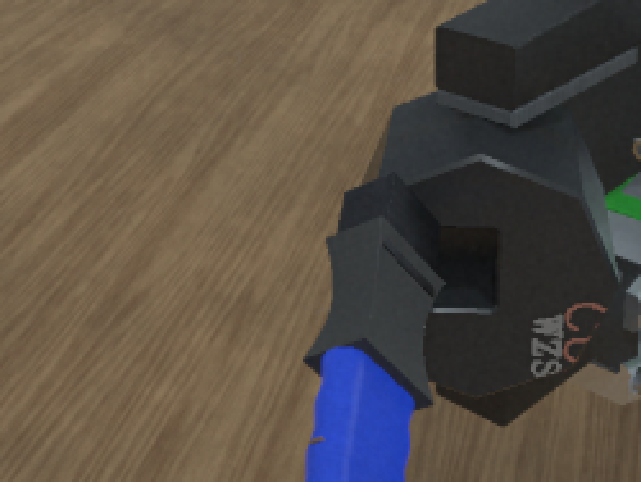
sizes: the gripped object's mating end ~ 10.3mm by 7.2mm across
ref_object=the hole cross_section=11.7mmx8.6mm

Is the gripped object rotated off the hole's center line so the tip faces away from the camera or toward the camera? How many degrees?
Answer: 19 degrees toward
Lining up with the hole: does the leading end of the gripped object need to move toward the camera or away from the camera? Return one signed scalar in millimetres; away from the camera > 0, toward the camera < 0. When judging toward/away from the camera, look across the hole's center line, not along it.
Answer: 10
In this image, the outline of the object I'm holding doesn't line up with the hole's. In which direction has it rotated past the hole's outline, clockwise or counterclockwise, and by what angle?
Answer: Counterclockwise, 31°.
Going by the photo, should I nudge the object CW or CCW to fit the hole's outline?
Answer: Nudge it 31° CW.
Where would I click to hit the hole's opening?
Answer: x=462, y=270
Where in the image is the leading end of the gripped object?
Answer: x=393, y=206
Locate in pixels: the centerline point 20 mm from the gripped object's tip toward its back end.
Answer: x=374, y=343
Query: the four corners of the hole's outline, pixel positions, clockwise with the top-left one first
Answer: x=428, y=229, x=497, y=230, x=496, y=310, x=428, y=309
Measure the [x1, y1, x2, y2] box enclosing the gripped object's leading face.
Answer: [346, 171, 439, 239]
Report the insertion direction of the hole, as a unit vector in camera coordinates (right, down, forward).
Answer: [0.00, -0.39, 0.92]
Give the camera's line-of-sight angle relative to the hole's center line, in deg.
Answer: 31
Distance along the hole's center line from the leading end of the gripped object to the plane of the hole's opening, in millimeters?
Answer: 3 mm
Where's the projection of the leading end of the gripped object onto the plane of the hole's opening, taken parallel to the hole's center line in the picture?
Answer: x=395, y=193
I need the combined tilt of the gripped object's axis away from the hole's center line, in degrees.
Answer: 19
